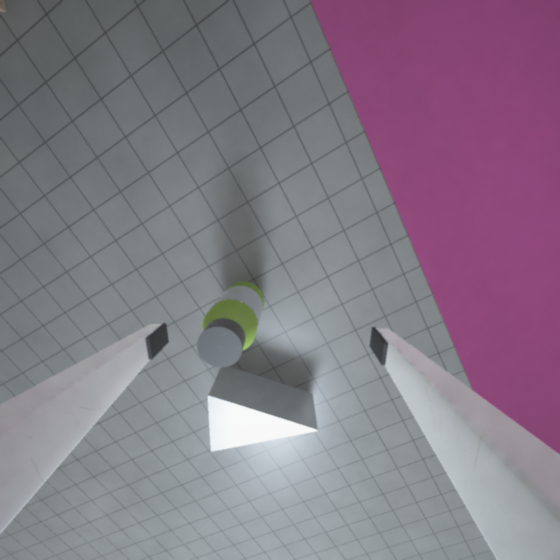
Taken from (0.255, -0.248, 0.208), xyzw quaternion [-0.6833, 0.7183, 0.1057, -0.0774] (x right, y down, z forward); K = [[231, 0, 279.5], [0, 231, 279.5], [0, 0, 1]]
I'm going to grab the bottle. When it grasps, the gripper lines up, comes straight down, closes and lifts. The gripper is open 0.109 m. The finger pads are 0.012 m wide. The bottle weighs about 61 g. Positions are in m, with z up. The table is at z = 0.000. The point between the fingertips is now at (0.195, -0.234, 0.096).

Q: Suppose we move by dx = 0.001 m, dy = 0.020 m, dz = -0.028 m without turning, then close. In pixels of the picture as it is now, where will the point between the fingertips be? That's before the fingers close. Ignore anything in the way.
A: (240, 314)

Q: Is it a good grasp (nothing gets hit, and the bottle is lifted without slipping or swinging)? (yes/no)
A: no
